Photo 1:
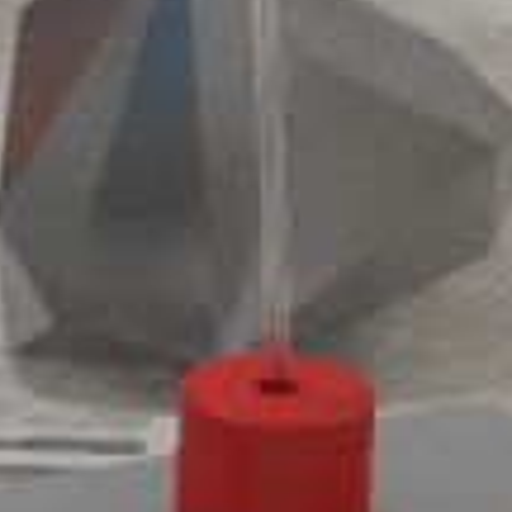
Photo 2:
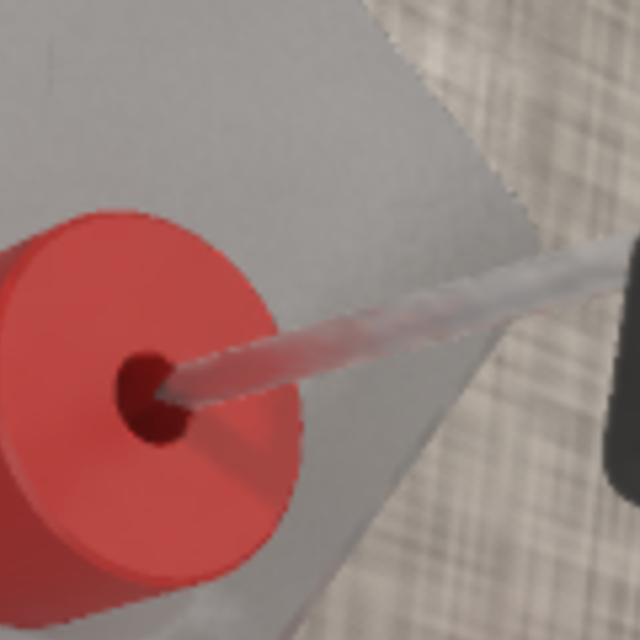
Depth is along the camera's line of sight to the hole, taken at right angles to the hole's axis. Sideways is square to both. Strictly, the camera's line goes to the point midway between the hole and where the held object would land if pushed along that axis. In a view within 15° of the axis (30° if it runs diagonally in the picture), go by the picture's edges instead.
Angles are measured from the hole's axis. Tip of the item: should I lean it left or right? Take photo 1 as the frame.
Left.

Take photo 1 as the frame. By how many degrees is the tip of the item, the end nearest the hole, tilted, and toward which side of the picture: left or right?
4° to the right

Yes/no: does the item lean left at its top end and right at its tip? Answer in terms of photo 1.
yes

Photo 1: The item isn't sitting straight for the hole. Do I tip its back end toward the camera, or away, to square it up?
Away

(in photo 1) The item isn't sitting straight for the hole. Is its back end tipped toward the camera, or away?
Toward

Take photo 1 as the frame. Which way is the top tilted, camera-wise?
Toward the camera.
